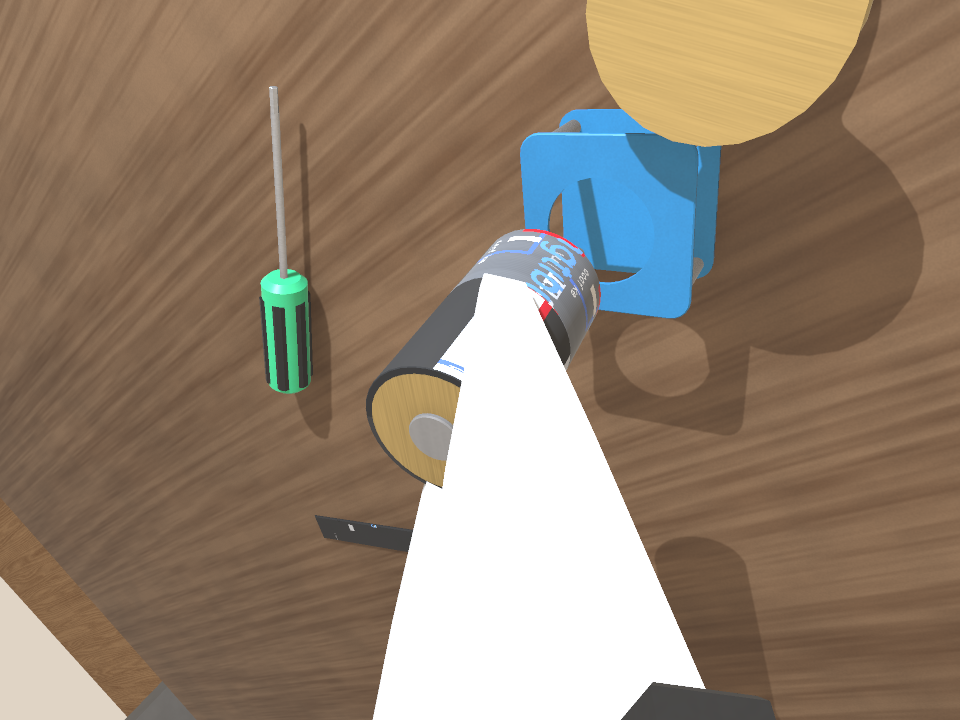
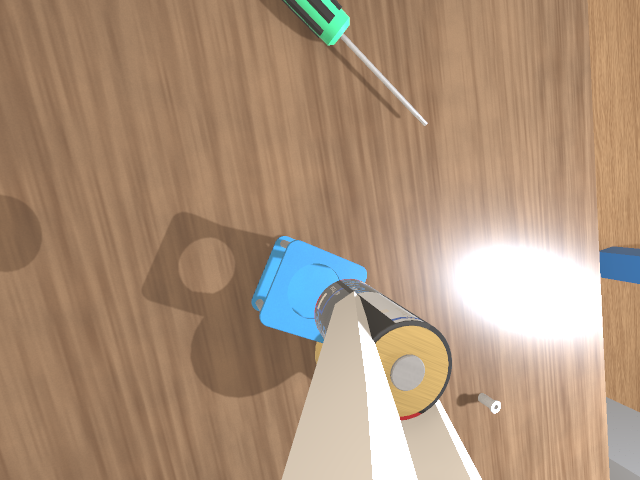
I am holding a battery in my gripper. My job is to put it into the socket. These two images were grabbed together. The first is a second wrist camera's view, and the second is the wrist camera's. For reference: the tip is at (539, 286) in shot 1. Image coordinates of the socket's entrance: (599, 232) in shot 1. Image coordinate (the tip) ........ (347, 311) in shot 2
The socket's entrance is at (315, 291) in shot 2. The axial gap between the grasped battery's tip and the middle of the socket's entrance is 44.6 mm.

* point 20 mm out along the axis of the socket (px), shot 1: (576, 256)
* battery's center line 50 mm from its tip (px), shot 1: (459, 401)
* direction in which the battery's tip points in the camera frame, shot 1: [0.40, -0.56, 0.73]
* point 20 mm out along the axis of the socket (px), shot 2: (326, 299)
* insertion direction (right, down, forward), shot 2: [-0.35, -0.08, 0.93]
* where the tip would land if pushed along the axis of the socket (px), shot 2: (317, 291)
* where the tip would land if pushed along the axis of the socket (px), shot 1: (596, 228)

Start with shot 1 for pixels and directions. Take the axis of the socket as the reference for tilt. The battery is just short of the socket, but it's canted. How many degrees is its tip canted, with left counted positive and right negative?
+4°

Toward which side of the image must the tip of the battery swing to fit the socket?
Right

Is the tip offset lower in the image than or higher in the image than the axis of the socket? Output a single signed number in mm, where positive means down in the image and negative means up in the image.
-1.3

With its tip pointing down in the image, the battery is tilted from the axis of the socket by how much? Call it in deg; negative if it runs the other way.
-5

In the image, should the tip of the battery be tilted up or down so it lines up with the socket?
down

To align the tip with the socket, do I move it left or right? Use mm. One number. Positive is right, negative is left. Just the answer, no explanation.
0.9

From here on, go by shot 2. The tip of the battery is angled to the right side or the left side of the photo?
It is angled to the right side.

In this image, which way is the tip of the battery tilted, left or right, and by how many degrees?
Right, 6 degrees
